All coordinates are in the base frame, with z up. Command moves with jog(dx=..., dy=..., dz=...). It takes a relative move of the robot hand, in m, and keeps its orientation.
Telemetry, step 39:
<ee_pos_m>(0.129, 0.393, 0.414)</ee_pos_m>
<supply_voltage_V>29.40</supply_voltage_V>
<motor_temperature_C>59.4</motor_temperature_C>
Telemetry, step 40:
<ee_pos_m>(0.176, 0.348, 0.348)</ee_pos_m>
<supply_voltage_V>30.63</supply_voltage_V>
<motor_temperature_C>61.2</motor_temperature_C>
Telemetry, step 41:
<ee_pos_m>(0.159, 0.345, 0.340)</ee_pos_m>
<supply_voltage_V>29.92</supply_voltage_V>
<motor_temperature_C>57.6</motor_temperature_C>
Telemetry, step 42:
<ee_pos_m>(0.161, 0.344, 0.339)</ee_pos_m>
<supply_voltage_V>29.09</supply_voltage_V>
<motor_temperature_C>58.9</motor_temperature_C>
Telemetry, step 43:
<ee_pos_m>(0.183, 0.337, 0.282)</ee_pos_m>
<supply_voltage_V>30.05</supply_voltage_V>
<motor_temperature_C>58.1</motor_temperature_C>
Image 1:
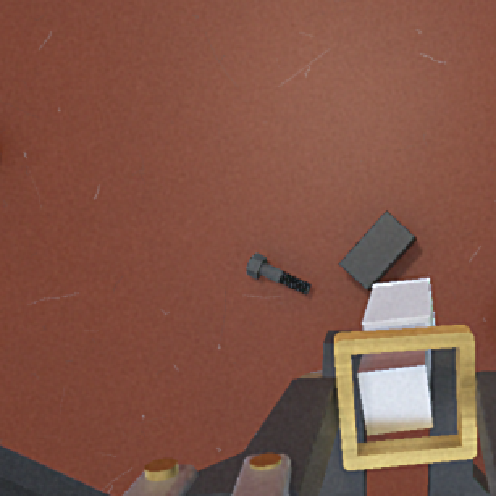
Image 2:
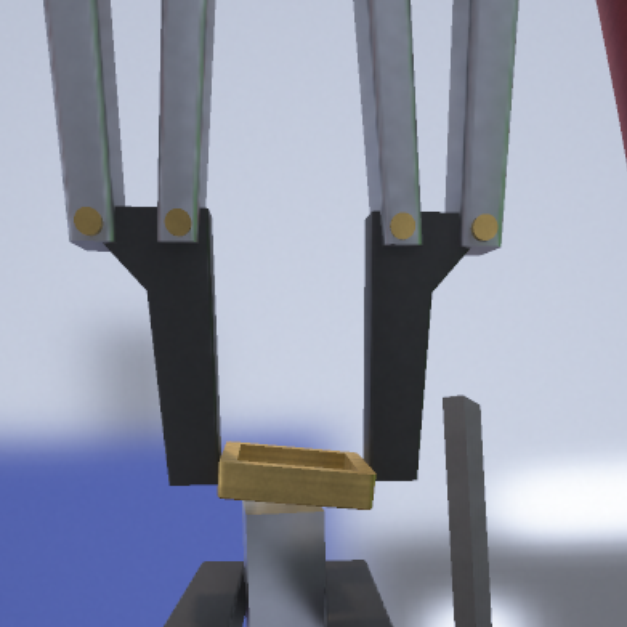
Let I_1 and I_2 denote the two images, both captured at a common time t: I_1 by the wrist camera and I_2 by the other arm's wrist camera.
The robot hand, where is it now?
(0.183, 0.337, 0.282)
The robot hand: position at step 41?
(0.159, 0.345, 0.340)
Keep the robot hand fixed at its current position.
jog(dx=0.000, dy=0.000, dz=0.000)
